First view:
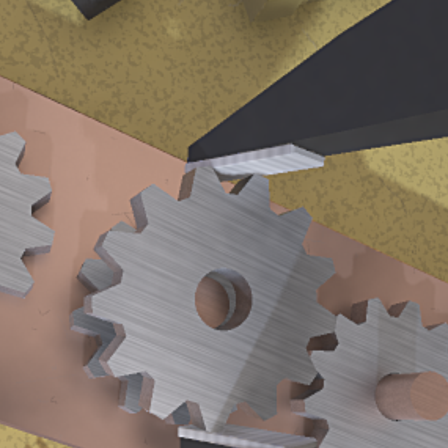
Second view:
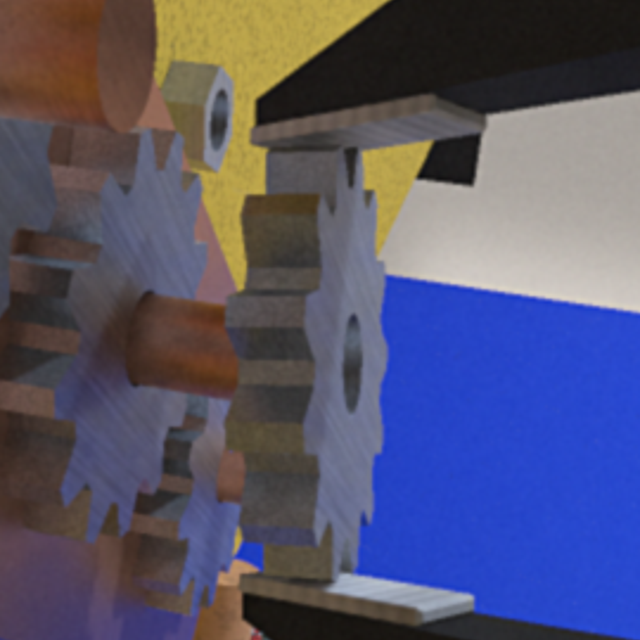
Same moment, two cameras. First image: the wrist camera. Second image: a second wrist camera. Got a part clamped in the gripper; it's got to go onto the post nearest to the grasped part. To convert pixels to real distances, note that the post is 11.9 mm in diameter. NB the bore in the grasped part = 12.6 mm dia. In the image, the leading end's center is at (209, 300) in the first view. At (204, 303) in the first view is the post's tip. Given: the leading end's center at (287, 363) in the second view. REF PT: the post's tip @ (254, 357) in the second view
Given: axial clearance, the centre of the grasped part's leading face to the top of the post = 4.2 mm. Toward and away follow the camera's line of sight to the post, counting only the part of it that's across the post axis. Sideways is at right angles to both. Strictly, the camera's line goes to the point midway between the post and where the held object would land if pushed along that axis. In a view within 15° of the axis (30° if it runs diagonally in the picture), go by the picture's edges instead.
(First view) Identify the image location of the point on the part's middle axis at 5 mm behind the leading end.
(217, 299)
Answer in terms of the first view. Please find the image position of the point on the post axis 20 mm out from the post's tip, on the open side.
(236, 286)
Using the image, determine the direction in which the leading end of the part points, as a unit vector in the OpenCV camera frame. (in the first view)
[-0.36, -0.02, 0.93]
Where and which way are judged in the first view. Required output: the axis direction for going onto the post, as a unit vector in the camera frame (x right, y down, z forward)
[-0.31, 0.13, 0.94]
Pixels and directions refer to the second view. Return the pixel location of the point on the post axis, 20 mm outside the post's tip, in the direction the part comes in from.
(413, 384)
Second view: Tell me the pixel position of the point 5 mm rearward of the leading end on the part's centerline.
(326, 363)
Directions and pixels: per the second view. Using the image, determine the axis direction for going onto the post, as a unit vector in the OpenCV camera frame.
[-0.97, -0.17, 0.19]
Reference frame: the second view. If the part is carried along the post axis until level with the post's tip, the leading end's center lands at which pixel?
(255, 357)
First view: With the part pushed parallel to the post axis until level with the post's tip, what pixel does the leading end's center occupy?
(203, 303)
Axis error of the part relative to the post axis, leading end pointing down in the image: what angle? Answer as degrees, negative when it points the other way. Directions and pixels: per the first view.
-9
